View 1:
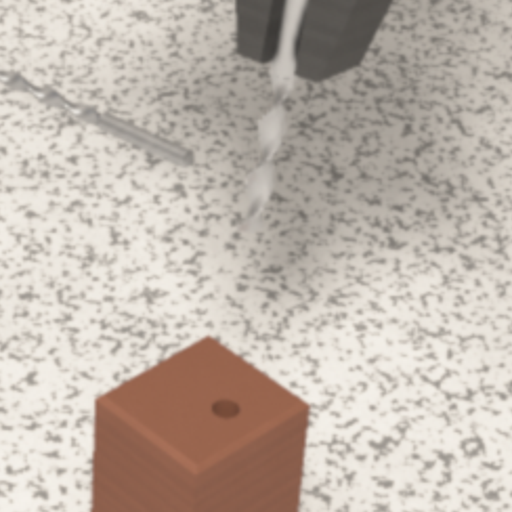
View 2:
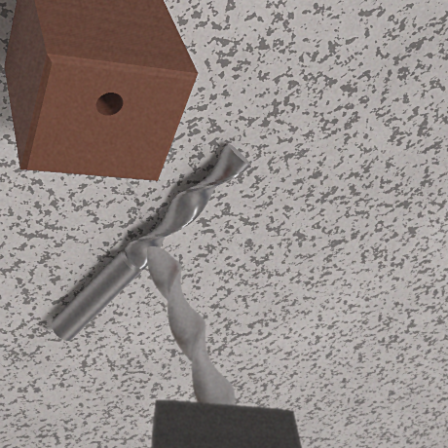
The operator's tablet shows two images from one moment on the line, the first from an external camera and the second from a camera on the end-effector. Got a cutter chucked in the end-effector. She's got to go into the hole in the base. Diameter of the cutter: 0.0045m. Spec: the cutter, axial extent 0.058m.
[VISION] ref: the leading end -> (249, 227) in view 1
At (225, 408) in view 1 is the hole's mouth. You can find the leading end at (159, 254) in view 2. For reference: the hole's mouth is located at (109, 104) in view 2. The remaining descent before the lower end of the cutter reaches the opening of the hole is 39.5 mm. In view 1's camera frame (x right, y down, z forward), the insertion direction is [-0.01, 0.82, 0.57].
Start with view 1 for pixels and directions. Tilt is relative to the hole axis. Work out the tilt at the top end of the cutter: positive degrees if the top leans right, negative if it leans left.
+5.7°
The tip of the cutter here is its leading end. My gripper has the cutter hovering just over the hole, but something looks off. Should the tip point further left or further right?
Further right.
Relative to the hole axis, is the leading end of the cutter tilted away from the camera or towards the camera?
Away
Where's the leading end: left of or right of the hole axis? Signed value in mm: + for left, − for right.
-2
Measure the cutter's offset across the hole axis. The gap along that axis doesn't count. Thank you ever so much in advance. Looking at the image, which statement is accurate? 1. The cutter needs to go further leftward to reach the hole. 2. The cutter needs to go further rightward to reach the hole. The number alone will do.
1
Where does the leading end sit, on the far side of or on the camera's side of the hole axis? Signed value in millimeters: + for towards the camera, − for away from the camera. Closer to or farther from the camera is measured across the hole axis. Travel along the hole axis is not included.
+1
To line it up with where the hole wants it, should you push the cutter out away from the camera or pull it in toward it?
Push out
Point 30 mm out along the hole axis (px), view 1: (237, 270)
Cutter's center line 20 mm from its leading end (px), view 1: (270, 131)
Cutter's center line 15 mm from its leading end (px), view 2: (188, 327)
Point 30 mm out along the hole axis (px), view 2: (144, 217)
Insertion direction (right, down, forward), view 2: [-0.19, -0.67, 0.72]
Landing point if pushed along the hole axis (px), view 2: (109, 96)
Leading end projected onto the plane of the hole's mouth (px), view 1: (234, 412)
